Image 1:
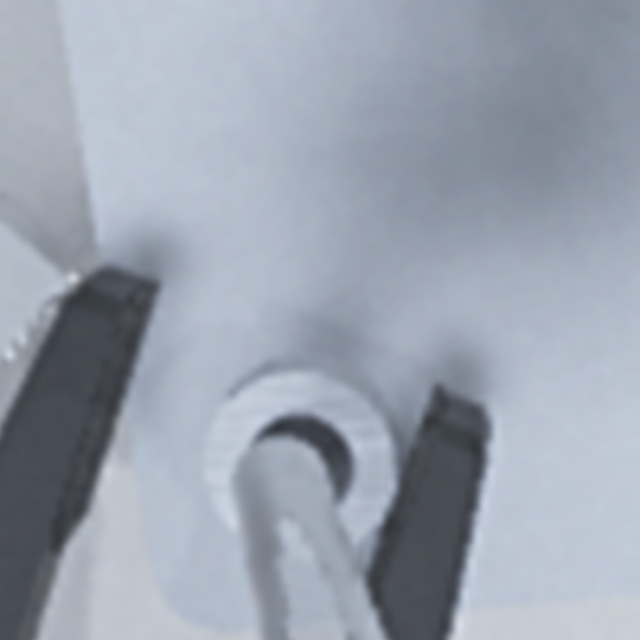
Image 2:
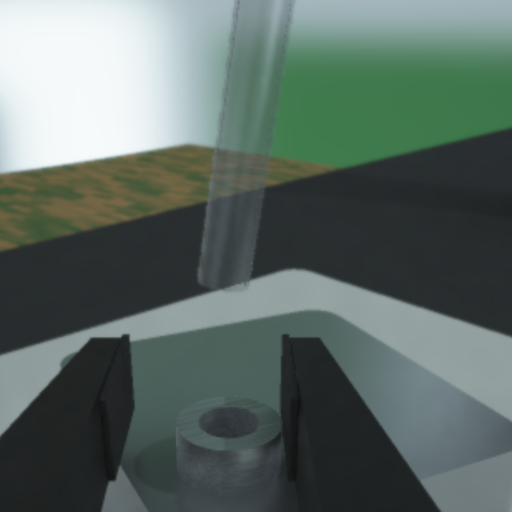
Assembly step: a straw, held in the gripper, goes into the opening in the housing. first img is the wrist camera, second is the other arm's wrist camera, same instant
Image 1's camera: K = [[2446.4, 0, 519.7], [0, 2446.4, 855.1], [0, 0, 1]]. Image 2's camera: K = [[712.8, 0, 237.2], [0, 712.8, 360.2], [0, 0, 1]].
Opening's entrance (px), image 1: [300, 467]
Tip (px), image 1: [279, 485]
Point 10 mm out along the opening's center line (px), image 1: [291, 492]
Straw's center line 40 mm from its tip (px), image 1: [311, 609]
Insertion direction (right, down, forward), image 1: [0.00, -0.39, 0.92]
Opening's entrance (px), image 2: [229, 421]
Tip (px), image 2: [223, 283]
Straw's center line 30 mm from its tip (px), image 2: [250, 98]
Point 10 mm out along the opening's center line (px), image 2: [229, 372]
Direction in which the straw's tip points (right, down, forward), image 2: [-0.15, 0.92, 0.37]
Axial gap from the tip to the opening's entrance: 24.8 mm
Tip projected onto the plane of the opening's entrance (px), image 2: [222, 410]
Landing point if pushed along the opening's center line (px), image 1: [302, 424]
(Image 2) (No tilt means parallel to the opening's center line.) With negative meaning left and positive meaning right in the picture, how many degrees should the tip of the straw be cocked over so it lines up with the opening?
8°
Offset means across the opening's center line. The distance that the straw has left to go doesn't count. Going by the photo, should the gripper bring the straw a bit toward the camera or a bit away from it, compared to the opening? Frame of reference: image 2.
A bit toward the camera, 4.2 mm.
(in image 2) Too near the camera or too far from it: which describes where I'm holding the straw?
Too far from it.
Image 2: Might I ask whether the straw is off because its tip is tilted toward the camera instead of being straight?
Yes
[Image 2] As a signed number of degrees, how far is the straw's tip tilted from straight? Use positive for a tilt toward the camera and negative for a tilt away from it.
+3°
